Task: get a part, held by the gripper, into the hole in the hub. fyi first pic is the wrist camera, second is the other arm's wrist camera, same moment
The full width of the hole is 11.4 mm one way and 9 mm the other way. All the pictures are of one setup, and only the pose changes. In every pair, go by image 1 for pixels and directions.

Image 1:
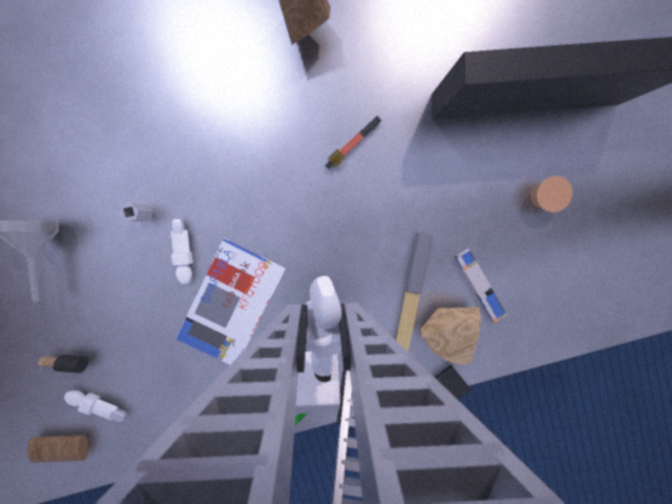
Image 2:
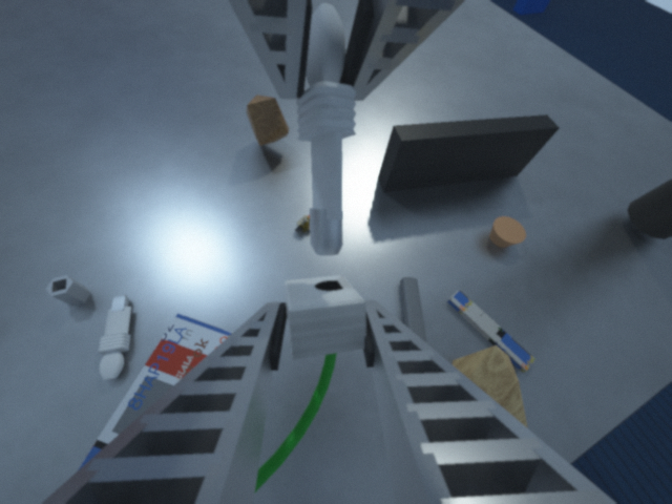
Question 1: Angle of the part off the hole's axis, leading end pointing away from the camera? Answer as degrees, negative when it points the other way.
0
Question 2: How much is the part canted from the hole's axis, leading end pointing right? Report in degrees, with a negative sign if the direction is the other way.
-1
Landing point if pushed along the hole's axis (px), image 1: (322, 374)
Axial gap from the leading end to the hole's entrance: 12 mm

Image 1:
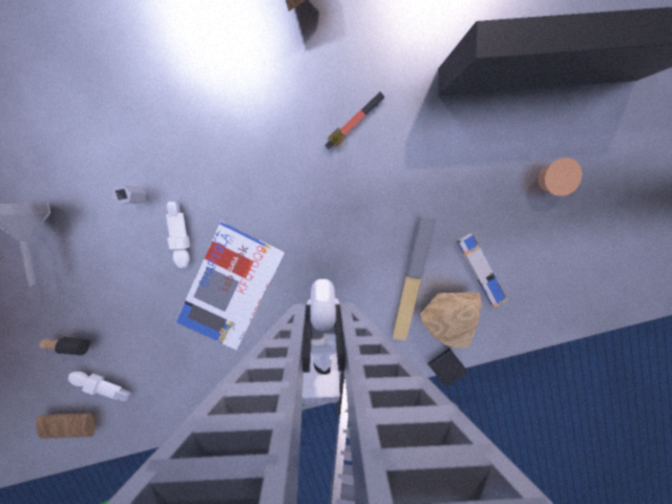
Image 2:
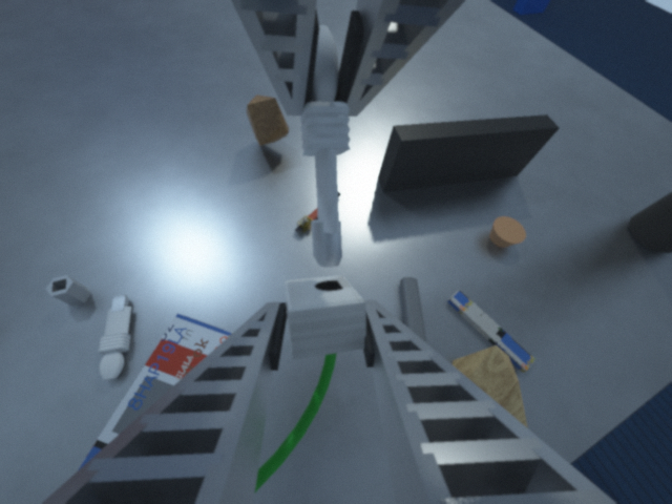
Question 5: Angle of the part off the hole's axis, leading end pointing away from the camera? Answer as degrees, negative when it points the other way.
0
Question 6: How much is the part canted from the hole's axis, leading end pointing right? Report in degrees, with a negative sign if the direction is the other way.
0
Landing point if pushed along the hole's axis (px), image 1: (324, 363)
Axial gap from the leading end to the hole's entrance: 8 mm

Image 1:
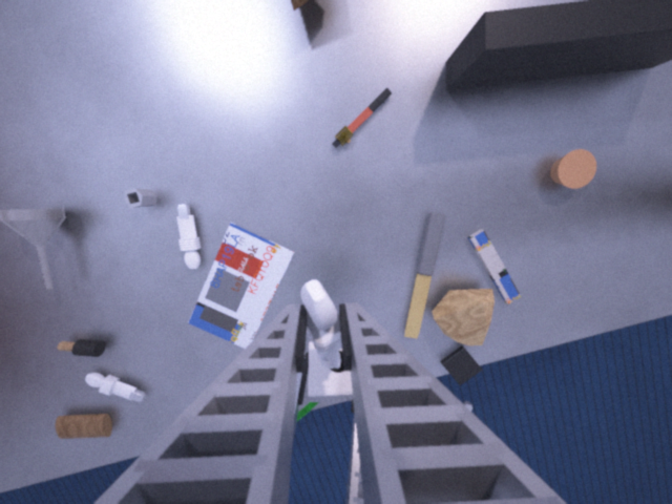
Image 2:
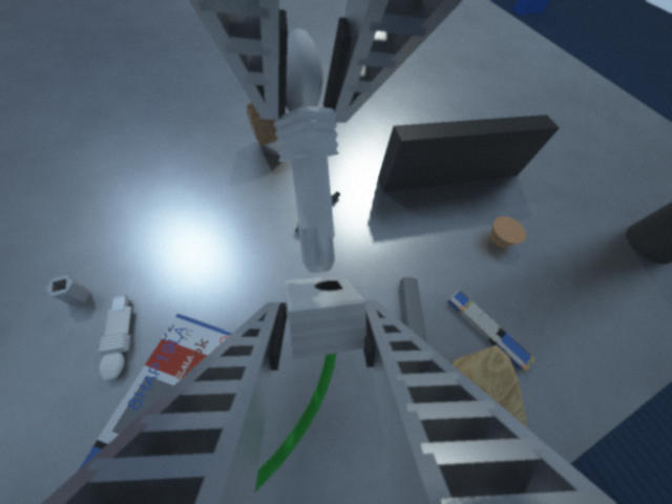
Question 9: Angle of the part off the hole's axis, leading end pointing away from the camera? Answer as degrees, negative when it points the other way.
0
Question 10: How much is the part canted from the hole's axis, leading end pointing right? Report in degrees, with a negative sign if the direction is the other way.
3
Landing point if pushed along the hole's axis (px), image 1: (331, 362)
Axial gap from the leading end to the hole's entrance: 6 mm

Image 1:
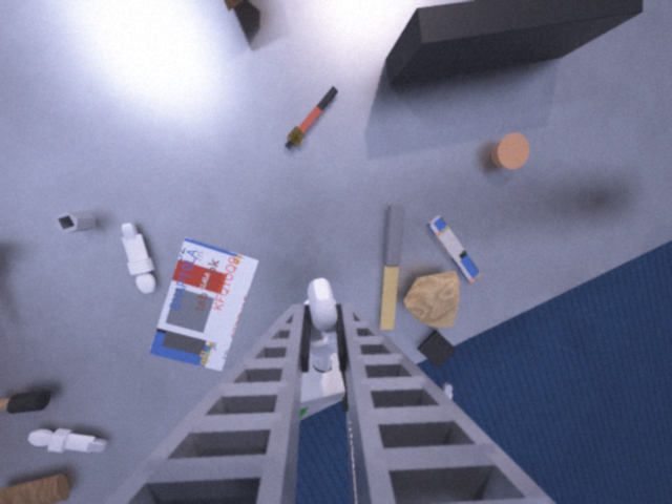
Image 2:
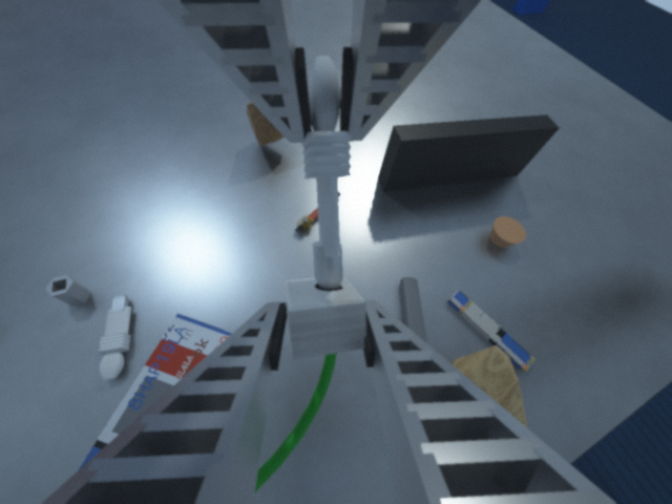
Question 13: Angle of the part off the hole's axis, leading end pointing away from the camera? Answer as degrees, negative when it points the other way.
0
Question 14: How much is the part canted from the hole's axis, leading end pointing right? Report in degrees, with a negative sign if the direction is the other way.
0
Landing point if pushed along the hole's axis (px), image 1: (323, 361)
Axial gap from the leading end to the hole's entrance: 0 mm

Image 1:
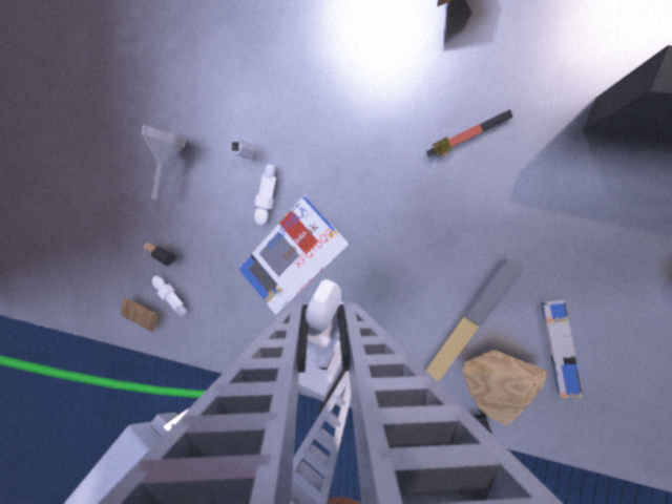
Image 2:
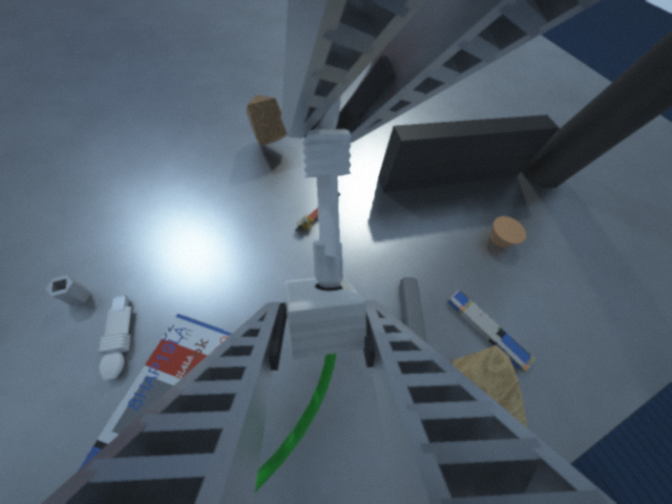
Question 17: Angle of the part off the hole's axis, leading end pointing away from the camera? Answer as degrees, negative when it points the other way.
0
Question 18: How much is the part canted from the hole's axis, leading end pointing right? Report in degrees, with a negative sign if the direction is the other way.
0
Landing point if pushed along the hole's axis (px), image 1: (325, 358)
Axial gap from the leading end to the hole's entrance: 1 mm

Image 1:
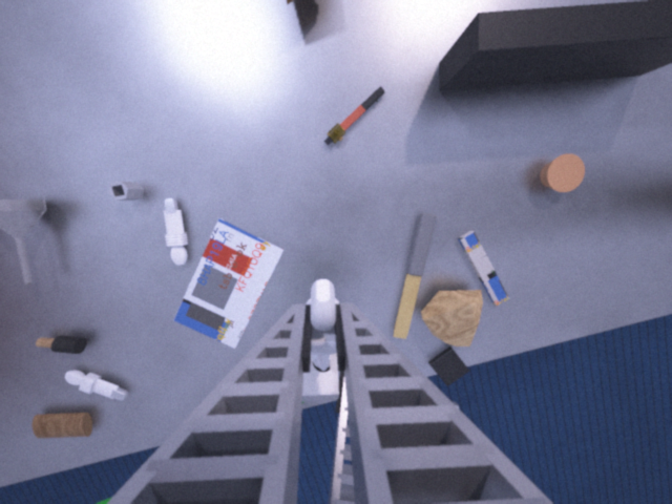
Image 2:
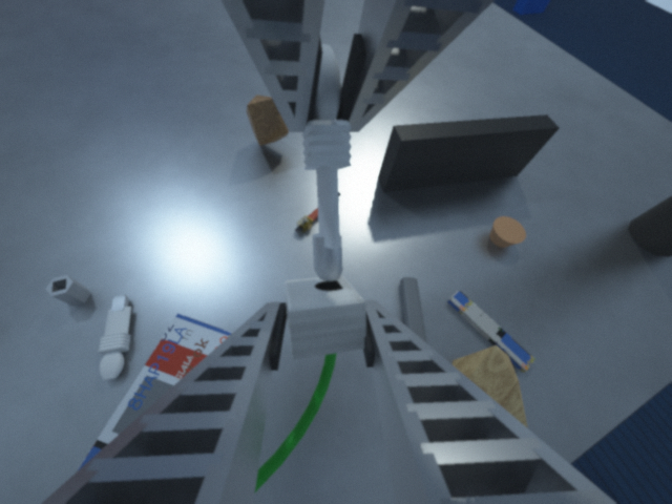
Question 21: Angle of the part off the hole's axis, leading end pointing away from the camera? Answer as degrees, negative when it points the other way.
0
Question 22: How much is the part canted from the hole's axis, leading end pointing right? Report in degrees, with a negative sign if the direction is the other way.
0
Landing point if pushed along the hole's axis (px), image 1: (323, 360)
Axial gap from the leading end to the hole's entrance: 3 mm
